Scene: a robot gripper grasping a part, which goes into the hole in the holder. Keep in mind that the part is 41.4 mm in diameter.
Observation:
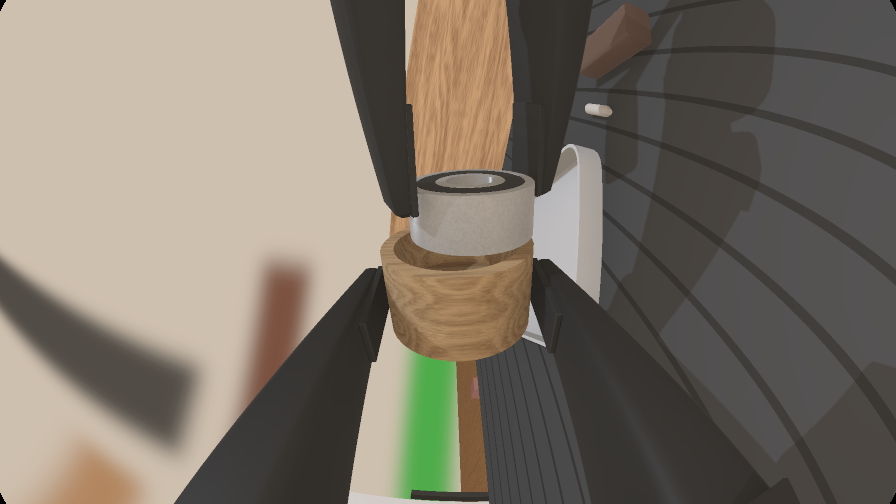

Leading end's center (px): (471, 229)
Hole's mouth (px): (456, 241)
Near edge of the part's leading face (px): (474, 256)
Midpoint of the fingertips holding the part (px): (471, 198)
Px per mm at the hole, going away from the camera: 1.1
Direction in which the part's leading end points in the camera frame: [0.05, 0.91, 0.42]
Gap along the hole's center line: 3 mm
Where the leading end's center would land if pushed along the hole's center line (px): (472, 237)
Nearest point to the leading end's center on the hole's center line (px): (456, 233)
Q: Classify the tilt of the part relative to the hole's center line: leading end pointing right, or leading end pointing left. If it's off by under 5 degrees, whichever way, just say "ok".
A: ok
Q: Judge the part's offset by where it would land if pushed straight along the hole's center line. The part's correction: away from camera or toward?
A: Toward the camera.
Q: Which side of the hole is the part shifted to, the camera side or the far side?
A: The far side, 3 mm.
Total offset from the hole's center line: 6 mm
